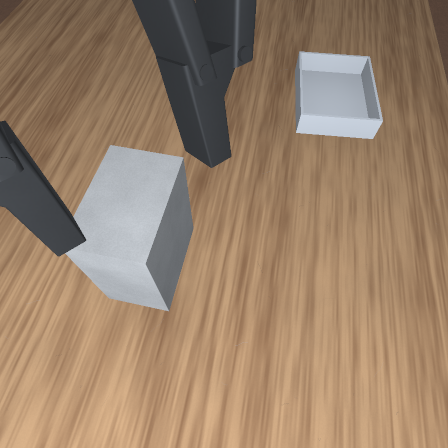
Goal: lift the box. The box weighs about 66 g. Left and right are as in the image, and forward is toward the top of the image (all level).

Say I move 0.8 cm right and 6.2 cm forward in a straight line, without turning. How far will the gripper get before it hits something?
All the way
